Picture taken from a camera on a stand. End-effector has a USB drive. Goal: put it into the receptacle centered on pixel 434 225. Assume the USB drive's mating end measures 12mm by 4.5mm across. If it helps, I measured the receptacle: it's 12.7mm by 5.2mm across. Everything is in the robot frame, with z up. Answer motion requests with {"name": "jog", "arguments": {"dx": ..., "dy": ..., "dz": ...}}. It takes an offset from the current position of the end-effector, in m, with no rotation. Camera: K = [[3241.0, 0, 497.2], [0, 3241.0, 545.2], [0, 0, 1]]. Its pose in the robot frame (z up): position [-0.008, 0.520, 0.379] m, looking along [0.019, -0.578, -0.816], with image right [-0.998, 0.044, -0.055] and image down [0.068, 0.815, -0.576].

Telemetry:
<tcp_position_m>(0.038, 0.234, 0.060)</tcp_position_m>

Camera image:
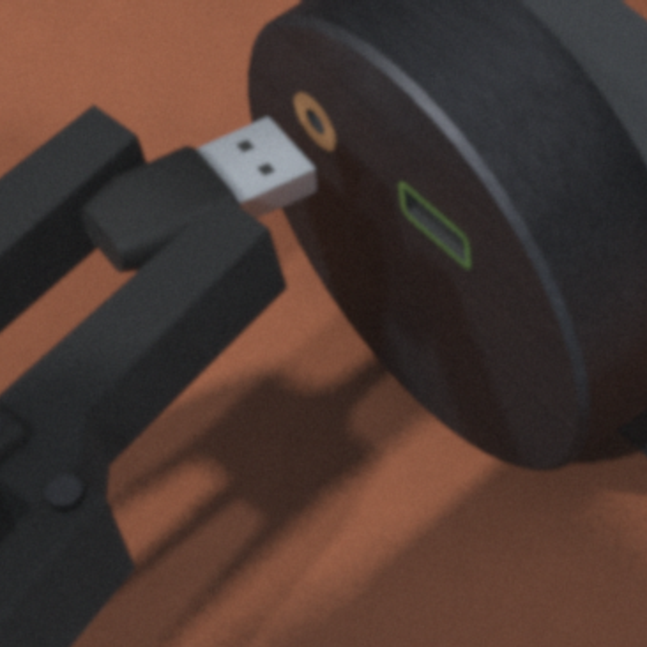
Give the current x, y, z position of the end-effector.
(0.038, 0.234, 0.060)
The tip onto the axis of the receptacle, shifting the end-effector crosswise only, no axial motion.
{"name": "jog", "arguments": {"dx": -0.011, "dy": 0.014, "dz": -0.007}}
